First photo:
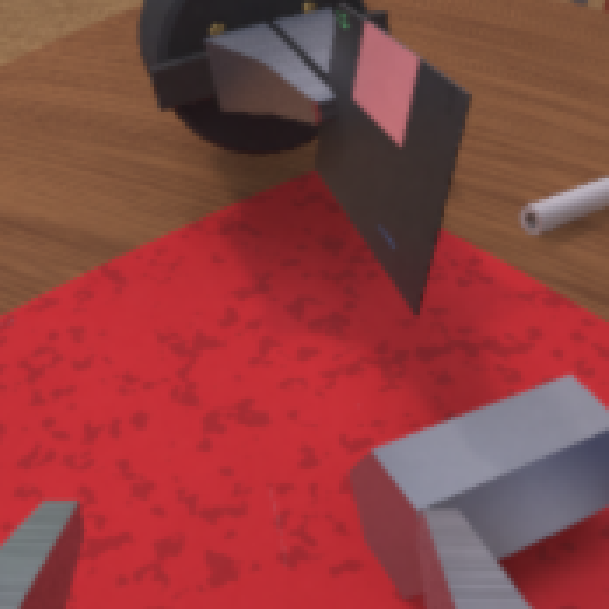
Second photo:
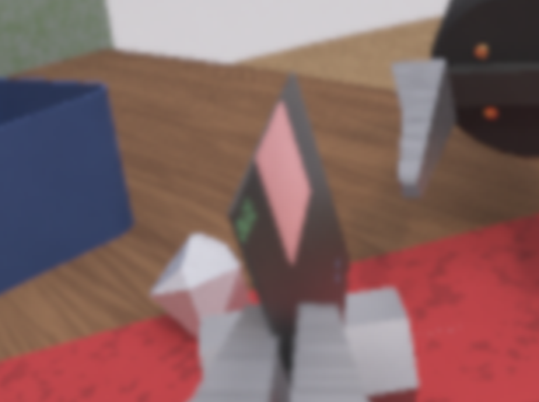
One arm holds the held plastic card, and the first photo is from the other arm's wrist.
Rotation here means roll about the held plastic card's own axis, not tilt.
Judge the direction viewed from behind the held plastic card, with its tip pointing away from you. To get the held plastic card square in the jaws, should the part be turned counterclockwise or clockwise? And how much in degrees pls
17° clockwise
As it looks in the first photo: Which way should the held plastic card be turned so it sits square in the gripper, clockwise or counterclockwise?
counterclockwise
